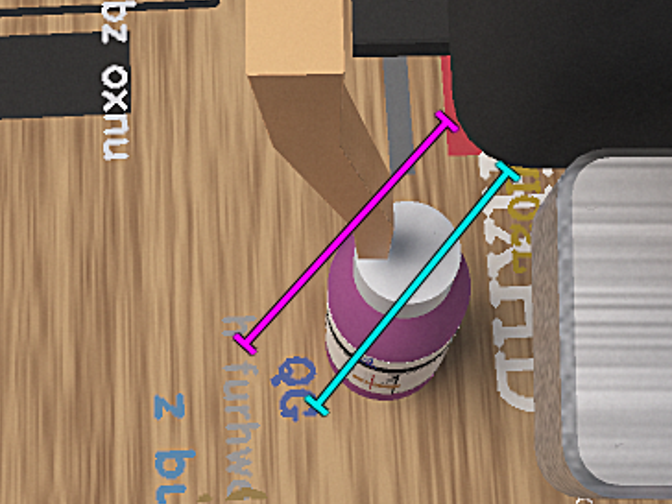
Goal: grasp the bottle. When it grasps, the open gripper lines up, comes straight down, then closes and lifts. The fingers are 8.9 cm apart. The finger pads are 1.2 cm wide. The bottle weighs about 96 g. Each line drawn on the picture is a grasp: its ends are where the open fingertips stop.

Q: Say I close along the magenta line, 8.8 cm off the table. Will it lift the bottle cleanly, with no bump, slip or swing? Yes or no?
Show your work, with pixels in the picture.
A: Open fingertips: (244, 344) and (447, 121)
Way in: clear.
The fingers overlap it by 0.7 cm from their tips.
They meet a corner or a slope.
That's too steep for friction to hold.
Answer: No
